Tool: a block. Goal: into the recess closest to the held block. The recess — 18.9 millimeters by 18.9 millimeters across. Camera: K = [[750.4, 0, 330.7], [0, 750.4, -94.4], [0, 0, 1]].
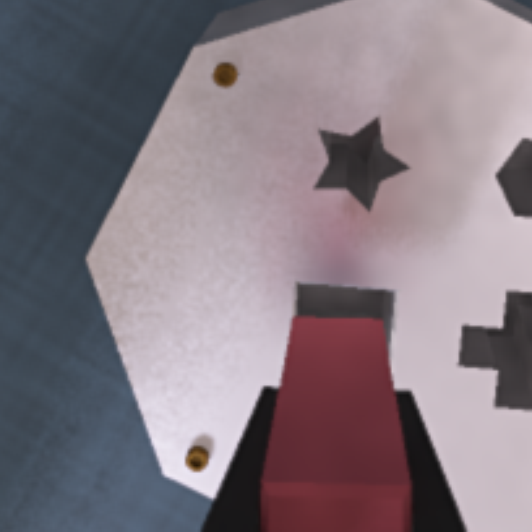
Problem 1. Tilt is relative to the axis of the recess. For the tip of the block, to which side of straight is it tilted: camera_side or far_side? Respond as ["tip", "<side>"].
["tip", "far_side"]
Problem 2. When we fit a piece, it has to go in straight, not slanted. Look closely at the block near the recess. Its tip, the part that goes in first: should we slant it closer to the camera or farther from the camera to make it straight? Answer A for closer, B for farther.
A
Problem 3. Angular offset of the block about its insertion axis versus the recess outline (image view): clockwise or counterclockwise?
counterclockwise
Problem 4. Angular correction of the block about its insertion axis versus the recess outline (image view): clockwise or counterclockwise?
clockwise
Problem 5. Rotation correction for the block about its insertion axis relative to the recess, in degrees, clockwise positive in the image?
+4
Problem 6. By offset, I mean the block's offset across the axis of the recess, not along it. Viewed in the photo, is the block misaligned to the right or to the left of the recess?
Left
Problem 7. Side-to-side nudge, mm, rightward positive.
1.1 mm
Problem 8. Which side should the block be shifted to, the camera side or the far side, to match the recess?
The far side, 1.0 mm.
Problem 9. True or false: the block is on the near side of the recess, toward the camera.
True
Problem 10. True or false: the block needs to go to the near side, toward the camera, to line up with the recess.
False
